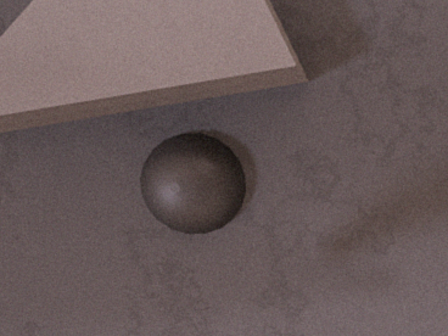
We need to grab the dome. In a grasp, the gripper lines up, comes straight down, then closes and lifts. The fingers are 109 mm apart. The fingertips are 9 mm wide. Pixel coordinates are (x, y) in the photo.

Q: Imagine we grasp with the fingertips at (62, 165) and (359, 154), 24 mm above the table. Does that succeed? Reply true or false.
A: false
